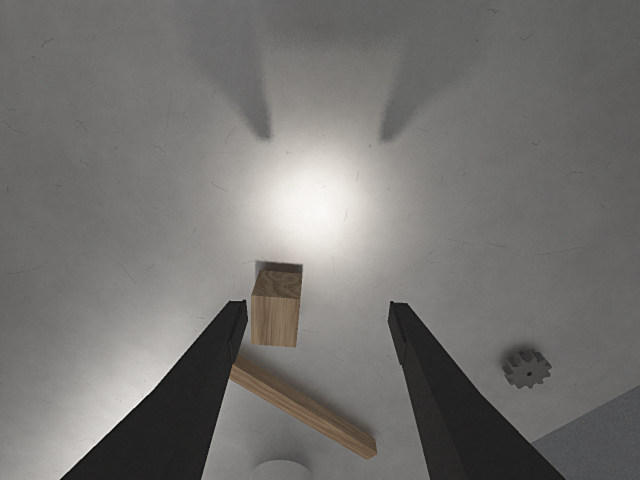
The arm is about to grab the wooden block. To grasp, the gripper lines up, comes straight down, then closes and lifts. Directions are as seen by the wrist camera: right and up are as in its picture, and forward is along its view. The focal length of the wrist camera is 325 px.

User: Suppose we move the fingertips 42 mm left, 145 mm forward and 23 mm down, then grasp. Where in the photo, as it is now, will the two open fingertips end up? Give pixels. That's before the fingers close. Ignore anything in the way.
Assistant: [237, 300] and [311, 301]

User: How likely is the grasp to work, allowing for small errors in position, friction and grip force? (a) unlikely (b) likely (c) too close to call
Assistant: b

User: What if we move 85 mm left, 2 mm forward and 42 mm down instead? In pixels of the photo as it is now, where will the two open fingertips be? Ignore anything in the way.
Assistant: [75, 393] and [215, 395]

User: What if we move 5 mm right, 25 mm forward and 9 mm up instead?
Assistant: [266, 284] and [388, 285]
